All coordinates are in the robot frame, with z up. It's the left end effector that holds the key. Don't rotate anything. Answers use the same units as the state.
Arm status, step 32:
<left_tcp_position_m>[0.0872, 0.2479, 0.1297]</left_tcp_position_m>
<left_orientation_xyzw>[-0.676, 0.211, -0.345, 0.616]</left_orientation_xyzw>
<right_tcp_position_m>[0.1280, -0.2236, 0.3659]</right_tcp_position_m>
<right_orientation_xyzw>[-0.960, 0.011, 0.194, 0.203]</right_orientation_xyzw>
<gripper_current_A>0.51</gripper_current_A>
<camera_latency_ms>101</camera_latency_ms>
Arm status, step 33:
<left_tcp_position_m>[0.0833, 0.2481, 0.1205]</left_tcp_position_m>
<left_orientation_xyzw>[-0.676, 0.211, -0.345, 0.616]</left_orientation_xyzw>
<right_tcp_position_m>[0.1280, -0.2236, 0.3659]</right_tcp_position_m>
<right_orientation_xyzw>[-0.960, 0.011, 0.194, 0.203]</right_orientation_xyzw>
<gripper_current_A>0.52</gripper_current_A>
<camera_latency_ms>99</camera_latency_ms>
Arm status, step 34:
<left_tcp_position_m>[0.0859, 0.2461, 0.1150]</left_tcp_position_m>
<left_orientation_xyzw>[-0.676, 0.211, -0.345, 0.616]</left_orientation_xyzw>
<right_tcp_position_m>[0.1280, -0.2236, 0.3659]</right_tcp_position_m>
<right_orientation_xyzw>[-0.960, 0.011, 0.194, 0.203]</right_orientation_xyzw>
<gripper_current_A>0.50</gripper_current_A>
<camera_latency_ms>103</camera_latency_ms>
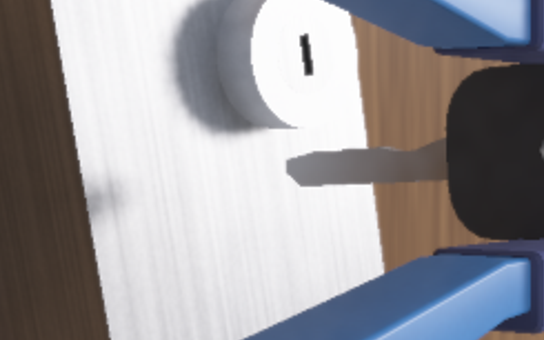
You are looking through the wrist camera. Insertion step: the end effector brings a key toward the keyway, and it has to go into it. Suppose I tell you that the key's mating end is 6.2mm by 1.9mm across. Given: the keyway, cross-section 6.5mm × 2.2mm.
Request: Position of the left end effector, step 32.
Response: [0.0872, 0.2479, 0.1297]
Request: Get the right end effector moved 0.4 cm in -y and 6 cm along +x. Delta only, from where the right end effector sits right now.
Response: [0.0600, -0.0040, 0.0000]
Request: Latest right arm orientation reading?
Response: [-0.960, 0.011, 0.194, 0.203]
